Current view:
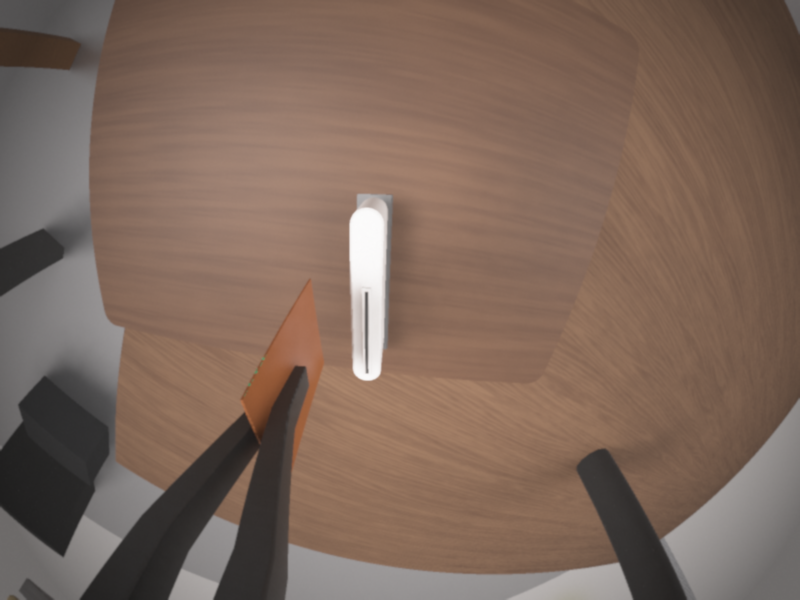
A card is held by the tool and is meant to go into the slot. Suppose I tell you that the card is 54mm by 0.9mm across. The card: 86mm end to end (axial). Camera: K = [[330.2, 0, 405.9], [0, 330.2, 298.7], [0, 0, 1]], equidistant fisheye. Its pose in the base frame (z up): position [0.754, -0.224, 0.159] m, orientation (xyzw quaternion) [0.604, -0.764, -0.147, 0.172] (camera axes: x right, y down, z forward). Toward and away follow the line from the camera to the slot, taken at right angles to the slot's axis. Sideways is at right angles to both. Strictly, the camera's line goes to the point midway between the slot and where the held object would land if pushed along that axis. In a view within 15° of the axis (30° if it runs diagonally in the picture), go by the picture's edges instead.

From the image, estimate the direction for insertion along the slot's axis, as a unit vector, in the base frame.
[-0.02, -0.08, -1.00]

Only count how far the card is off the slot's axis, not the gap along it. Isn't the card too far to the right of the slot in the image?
No

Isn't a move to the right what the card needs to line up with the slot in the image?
Yes

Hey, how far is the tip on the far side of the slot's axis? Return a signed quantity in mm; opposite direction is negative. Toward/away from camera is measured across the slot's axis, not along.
-2

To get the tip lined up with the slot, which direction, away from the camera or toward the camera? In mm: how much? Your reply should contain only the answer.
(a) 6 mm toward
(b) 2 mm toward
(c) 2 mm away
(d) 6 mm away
c

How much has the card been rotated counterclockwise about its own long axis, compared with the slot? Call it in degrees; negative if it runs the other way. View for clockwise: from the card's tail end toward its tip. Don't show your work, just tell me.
3

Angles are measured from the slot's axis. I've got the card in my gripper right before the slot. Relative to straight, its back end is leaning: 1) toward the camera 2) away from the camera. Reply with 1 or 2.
2

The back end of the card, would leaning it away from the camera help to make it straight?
No

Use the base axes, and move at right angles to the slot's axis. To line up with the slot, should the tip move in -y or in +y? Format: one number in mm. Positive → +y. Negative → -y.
-23

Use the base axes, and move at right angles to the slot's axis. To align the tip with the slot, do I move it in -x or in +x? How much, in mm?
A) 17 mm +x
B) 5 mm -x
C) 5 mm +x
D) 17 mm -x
D

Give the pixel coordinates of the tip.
[316, 323]

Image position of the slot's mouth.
[366, 335]

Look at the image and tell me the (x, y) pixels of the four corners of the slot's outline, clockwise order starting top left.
[364, 291], [368, 291], [368, 373], [365, 373]

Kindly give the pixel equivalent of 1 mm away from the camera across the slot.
1.5

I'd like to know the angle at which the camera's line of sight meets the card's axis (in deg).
36°

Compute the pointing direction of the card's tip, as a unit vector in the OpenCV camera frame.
[0.00, -0.47, 0.88]

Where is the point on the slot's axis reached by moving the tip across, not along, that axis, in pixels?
[365, 342]

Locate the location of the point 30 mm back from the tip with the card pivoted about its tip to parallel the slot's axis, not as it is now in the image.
[302, 355]

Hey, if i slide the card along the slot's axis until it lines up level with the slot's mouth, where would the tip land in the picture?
[319, 317]
